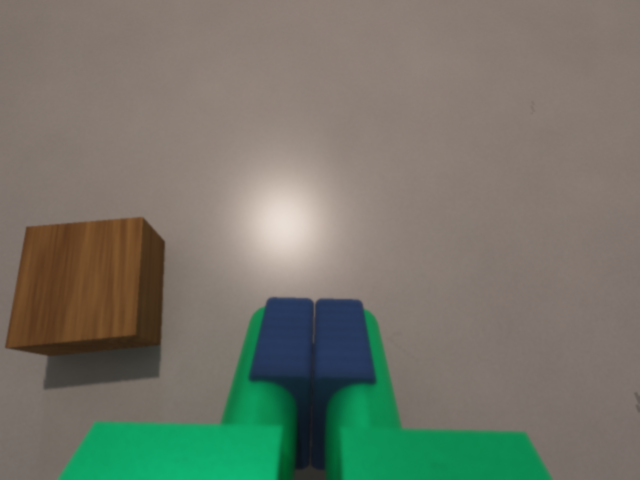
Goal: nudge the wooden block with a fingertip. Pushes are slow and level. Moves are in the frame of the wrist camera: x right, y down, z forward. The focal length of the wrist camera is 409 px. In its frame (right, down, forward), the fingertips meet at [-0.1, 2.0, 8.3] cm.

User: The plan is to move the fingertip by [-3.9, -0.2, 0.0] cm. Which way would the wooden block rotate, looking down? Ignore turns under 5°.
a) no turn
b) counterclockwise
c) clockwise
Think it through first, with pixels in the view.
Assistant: The push goes from [313, 339] to [120, 330].
In the view, it goes mostly left.
The center of mass is at [95, 287].
The push's line passes below the center of mass.
Pushing left, below the center of mass, turns it clockwise.
Answer: c

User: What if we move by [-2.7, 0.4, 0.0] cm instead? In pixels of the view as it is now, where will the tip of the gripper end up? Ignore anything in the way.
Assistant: [181, 361]
